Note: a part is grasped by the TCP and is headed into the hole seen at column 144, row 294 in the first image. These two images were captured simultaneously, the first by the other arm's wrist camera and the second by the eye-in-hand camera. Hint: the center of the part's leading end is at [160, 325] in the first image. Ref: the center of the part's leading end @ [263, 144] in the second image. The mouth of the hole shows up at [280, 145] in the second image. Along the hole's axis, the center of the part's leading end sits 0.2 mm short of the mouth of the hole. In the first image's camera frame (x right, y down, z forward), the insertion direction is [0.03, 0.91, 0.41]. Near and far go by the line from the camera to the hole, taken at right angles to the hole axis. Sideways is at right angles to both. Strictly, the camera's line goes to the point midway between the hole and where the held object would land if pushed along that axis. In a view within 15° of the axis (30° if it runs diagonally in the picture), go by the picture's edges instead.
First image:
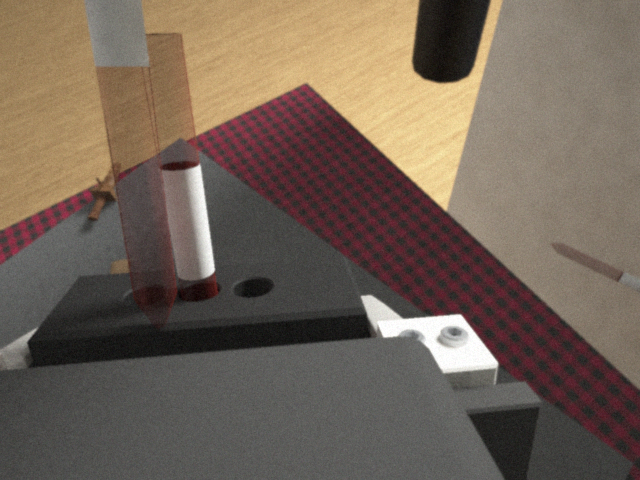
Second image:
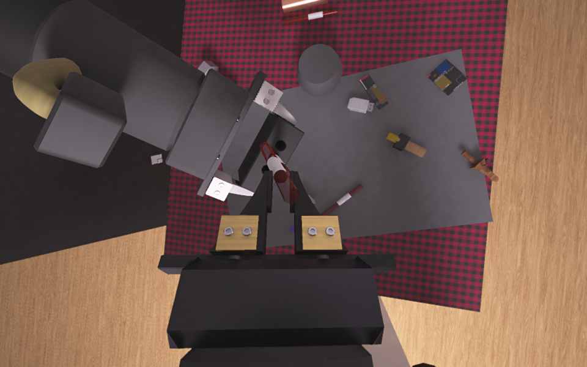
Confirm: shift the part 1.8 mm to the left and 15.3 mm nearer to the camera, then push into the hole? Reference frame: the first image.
No. That move goes the wrong way. Tilt the part's tail end 3 degrees to the left, pivoting on its tip. Shift the part 1.8 mm to the left and 15.3 mm further from the camera. Then push it straight in.
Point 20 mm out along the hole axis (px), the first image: [127, 214]
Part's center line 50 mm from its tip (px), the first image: [122, 63]
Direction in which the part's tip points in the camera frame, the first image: [-0.01, 0.92, 0.38]
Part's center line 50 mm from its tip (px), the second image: [273, 162]
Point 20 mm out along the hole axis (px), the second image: [286, 150]
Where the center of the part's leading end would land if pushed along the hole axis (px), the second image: [263, 144]
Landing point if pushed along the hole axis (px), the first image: [160, 326]
